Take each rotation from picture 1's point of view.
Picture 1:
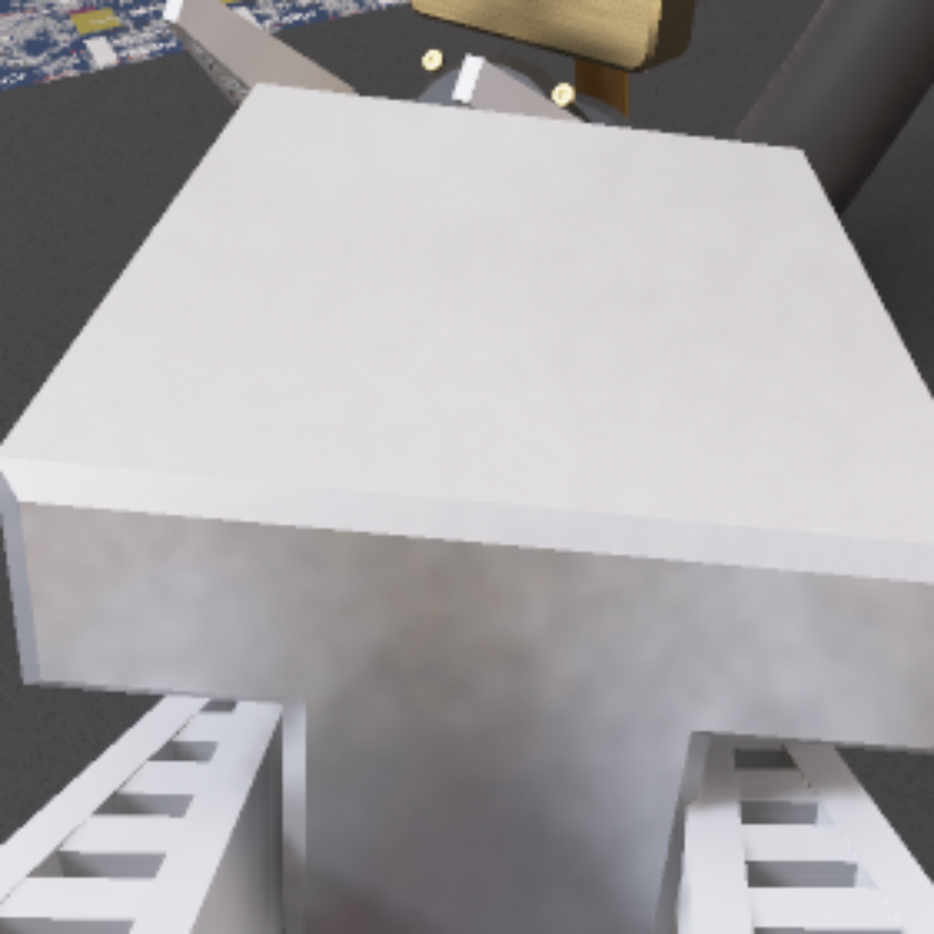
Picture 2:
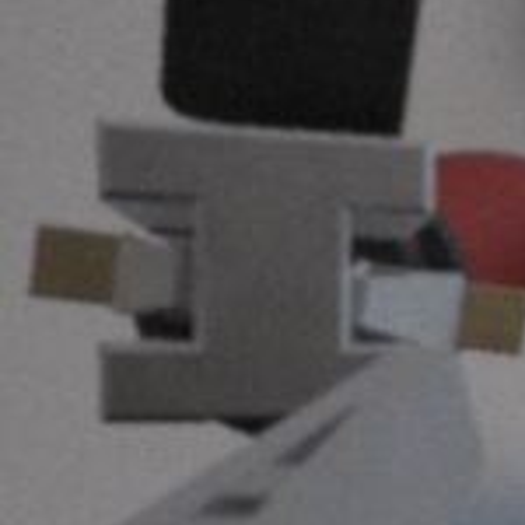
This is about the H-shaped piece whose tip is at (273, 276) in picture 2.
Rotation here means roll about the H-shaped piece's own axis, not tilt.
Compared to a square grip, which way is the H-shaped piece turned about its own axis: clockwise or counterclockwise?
clockwise
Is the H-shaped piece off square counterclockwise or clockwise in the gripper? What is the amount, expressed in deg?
clockwise, 7°
